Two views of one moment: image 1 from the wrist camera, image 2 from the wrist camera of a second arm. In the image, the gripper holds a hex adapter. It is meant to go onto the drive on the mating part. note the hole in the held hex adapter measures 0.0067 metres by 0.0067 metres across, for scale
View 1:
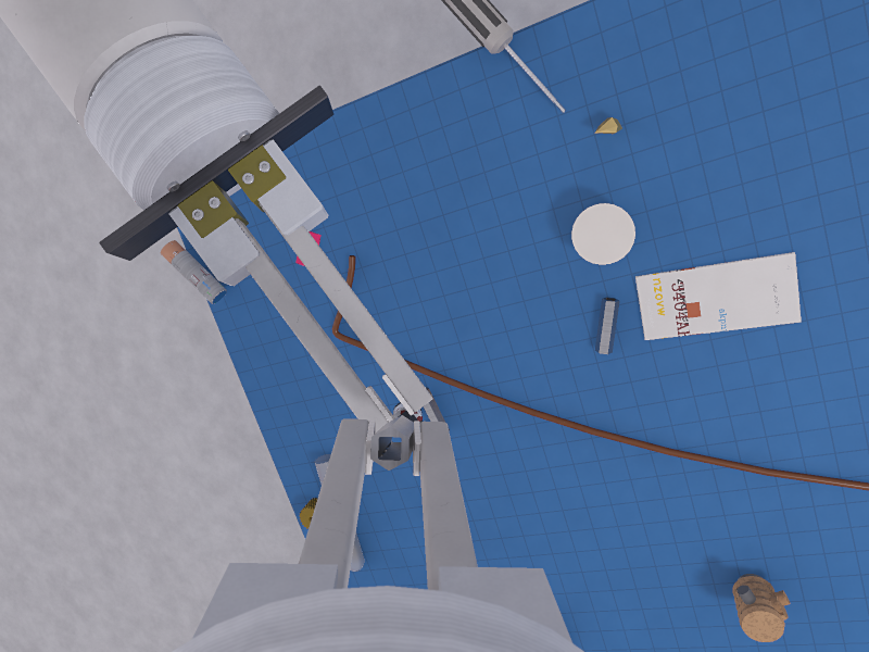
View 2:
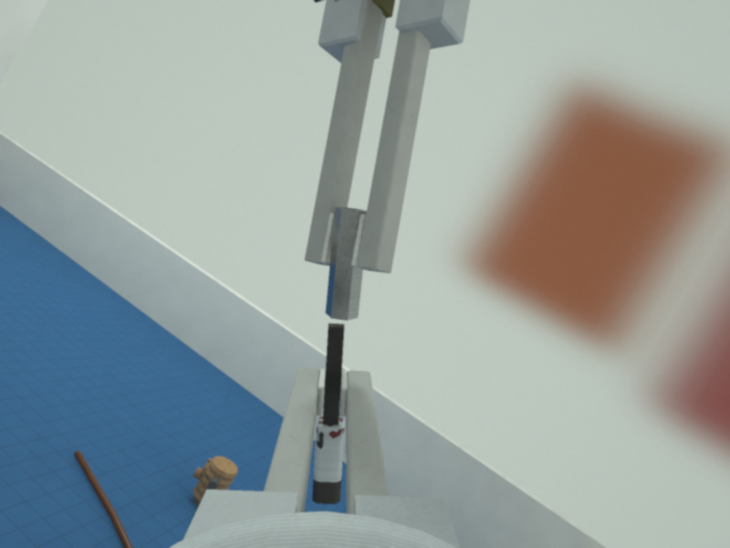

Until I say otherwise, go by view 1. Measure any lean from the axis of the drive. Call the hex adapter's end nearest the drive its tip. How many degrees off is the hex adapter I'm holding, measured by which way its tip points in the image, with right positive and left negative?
4°

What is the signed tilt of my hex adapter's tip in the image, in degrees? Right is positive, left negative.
4°

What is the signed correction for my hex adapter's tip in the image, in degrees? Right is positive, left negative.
-4°

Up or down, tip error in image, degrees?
Down 2°

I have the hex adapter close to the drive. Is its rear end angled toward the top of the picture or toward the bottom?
Top

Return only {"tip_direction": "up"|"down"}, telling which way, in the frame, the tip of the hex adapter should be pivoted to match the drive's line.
{"tip_direction": "up"}

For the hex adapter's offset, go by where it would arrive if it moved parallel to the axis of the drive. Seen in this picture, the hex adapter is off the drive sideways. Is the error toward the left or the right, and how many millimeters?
Toward the left, 2.1 mm

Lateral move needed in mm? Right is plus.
2.1 mm
